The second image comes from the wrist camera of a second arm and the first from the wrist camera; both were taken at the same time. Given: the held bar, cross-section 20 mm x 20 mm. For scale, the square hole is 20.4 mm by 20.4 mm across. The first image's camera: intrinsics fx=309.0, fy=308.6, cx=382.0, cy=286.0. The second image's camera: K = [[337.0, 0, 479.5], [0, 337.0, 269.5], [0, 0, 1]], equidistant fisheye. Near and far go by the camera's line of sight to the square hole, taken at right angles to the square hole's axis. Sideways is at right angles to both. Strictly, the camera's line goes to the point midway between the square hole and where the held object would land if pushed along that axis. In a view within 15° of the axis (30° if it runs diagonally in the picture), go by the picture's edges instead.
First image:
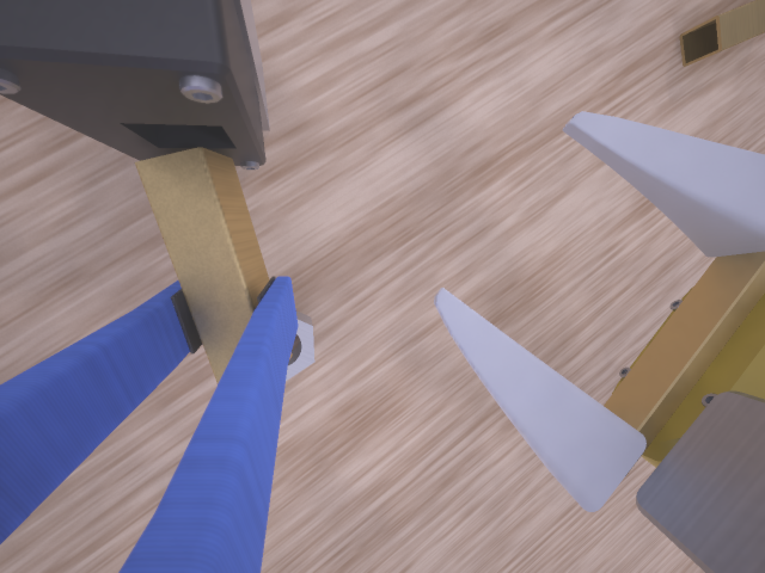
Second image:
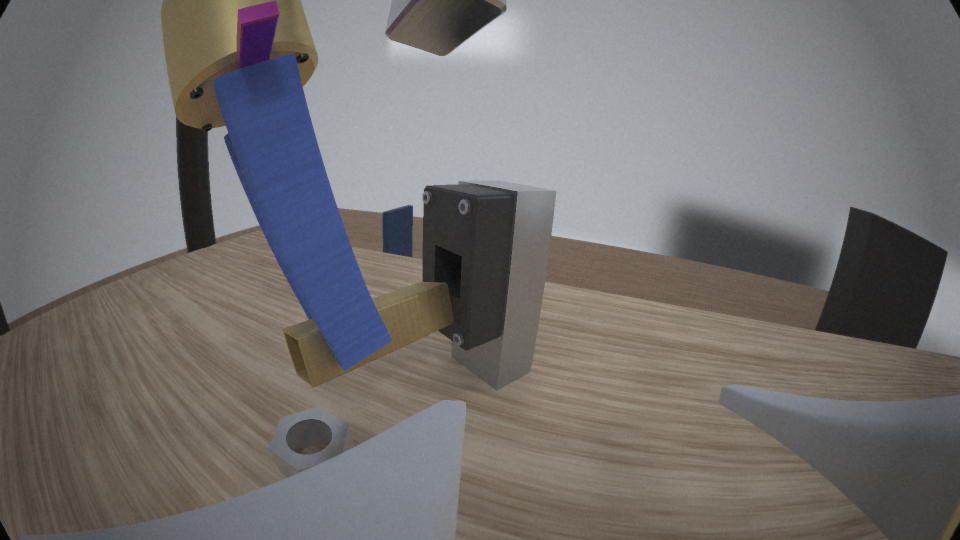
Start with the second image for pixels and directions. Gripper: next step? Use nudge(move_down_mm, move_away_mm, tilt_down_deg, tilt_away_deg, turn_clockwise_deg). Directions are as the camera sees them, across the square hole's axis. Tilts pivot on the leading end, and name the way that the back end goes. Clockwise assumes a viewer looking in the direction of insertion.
nudge(-12.7, -12.4, -4, 8, 16)
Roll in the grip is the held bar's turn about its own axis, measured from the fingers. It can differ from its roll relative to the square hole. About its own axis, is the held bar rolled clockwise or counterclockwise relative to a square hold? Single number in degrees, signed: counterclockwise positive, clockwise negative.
0
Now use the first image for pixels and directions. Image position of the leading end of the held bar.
[188, 160]
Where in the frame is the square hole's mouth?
[187, 137]
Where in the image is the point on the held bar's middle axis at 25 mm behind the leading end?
[215, 241]
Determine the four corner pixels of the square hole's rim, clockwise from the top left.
[119, 123], [221, 126], [236, 148], [158, 147]
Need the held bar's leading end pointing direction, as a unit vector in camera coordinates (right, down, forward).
[-0.21, -0.95, -0.23]
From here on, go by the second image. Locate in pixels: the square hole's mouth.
[447, 271]
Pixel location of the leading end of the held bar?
[436, 302]
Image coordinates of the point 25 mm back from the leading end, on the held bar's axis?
[395, 318]
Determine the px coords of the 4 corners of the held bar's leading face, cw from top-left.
[419, 281], [447, 282], [454, 323], [427, 319]
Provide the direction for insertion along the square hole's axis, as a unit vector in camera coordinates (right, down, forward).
[0.75, -0.18, 0.64]
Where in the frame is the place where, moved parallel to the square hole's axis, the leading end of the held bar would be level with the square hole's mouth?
[440, 301]
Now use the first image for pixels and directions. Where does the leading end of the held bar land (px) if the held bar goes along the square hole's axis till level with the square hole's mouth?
[186, 153]
